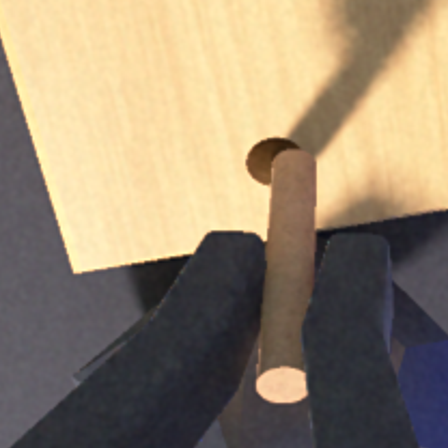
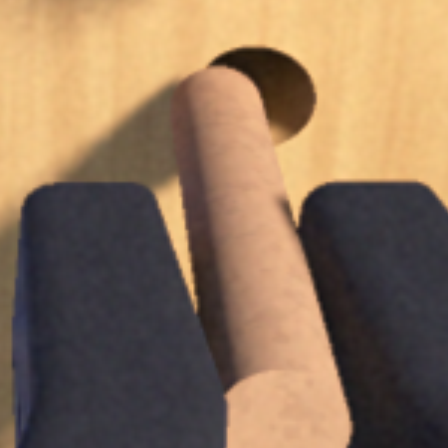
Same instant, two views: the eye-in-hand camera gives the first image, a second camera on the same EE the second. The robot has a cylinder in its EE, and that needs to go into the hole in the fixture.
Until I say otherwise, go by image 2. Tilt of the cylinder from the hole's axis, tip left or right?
Left

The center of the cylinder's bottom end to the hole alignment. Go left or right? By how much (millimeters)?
Right, 3.0 mm

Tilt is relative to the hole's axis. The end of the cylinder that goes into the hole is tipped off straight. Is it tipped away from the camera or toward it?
away
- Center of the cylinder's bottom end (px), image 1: (294, 166)
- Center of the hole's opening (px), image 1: (275, 162)
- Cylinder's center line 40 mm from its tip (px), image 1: (285, 358)
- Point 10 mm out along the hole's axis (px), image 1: (277, 195)
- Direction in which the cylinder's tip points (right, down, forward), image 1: [-0.11, -0.60, 0.80]
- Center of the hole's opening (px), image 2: (254, 97)
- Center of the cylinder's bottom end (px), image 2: (215, 108)
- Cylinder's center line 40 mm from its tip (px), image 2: (272, 381)
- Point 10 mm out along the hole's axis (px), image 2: (253, 163)
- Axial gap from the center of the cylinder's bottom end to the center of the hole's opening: 2.3 mm
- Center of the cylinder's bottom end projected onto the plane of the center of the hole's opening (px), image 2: (216, 94)
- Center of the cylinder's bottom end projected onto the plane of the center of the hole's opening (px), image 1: (293, 159)
